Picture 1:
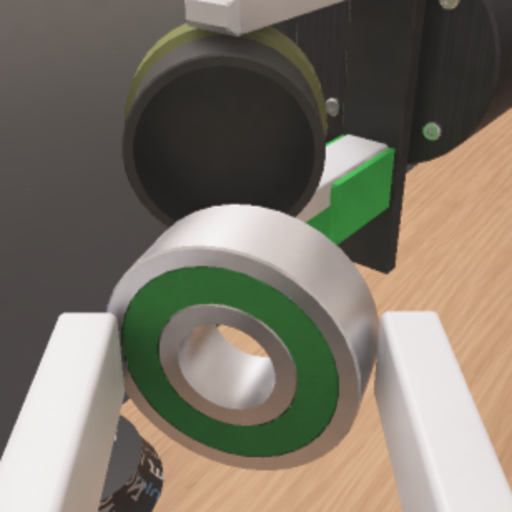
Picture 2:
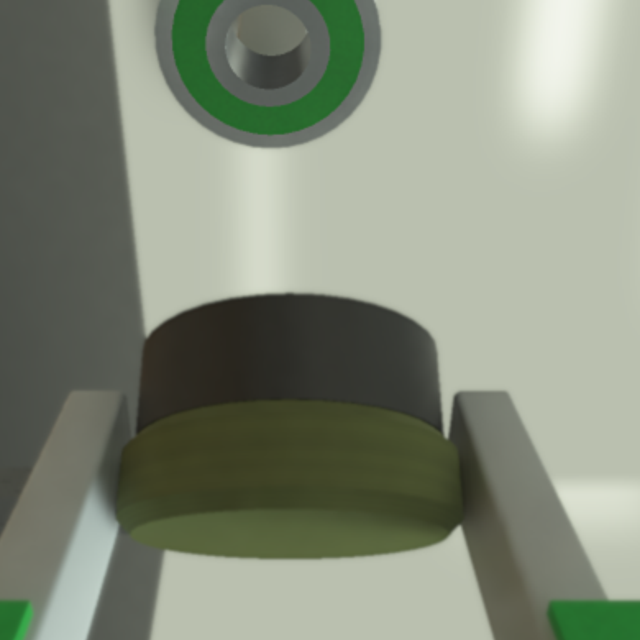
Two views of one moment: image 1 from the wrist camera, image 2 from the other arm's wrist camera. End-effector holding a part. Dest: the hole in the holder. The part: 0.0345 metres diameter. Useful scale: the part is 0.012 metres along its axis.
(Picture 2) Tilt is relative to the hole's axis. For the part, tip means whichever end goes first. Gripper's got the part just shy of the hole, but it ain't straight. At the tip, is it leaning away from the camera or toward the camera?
Toward
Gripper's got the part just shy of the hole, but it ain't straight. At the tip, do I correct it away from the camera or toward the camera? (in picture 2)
Away
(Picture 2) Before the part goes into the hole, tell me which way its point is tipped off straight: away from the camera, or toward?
Toward
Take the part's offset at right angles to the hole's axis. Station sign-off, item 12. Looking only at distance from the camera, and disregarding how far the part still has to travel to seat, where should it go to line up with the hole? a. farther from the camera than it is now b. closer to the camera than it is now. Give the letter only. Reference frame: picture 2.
a
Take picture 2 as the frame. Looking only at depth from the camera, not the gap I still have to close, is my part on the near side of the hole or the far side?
It's on the near side.
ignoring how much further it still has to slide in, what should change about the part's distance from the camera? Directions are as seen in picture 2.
make it farther
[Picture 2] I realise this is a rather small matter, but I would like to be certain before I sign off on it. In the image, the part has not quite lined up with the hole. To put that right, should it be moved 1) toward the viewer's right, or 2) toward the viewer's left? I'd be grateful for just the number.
1
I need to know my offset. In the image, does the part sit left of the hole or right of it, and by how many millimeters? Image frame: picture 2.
Left of it, 3.4 mm
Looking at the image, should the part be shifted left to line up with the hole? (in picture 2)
No
